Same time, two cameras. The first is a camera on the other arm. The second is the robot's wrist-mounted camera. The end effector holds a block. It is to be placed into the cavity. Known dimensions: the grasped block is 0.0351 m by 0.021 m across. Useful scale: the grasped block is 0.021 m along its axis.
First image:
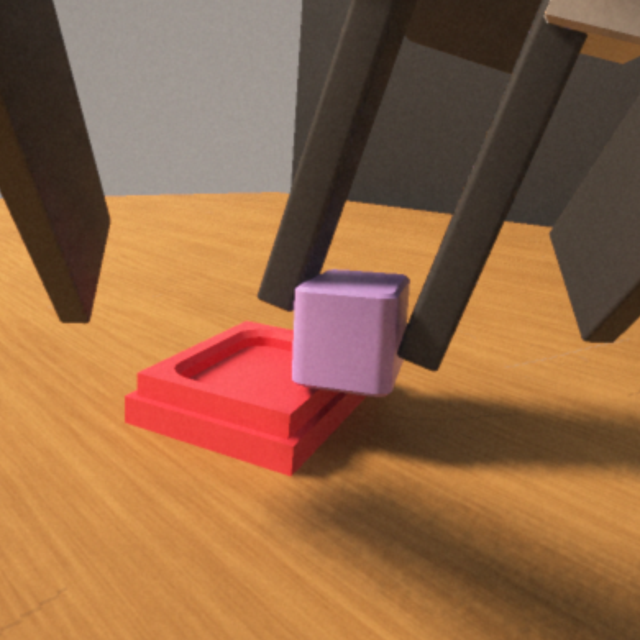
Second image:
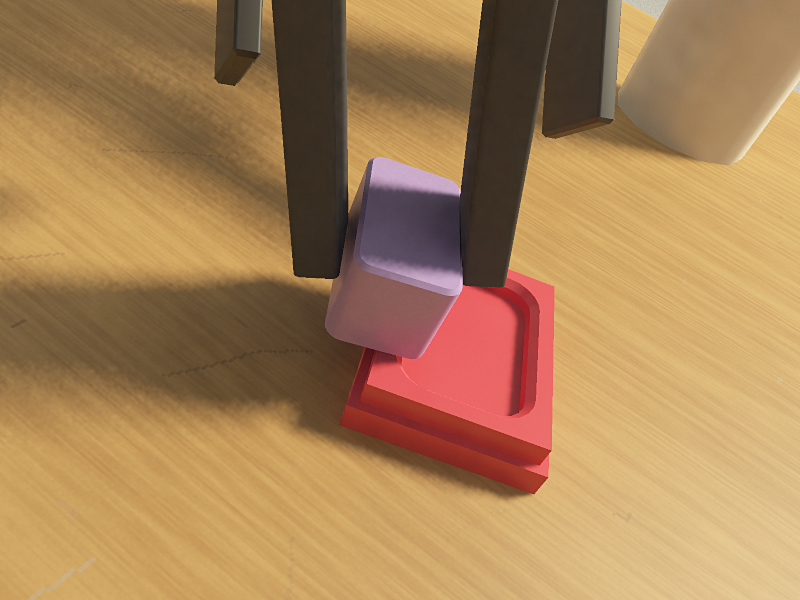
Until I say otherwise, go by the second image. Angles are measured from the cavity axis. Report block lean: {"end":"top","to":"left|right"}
{"end":"top","to":"right"}

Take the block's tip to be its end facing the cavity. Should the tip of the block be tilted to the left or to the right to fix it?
The tip should be tilted to the right.

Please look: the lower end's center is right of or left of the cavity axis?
left

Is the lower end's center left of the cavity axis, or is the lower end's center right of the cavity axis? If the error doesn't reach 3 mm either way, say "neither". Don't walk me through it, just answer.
left

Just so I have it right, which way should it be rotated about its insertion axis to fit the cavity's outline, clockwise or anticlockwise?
Clockwise

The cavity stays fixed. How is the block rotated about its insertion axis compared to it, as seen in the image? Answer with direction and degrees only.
counterclockwise 9 degrees

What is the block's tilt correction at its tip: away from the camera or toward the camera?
The tip needs 3° toward the camera.
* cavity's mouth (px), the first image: [263, 357]
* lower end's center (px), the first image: [352, 370]
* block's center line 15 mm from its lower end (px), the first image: [355, 306]
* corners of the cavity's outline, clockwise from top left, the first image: [170, 370], [253, 328], [344, 346], [277, 398]
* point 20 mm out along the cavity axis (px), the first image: [267, 279]
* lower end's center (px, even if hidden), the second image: [379, 289]
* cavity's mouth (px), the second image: [474, 328]
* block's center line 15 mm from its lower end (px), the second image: [403, 240]
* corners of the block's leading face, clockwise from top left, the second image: [345, 227], [423, 251], [418, 361], [326, 336]
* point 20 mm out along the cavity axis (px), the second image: [511, 261]
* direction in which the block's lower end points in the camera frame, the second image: [-0.34, 0.64, 0.69]
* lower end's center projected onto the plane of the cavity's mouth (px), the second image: [377, 294]
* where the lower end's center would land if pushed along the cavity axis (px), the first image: [351, 376]

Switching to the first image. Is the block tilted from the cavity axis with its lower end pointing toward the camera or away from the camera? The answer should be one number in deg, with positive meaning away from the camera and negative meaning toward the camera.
-4

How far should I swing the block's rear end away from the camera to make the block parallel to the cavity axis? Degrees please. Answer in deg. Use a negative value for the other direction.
-4

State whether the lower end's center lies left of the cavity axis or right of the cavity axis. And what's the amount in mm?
21.2 mm right
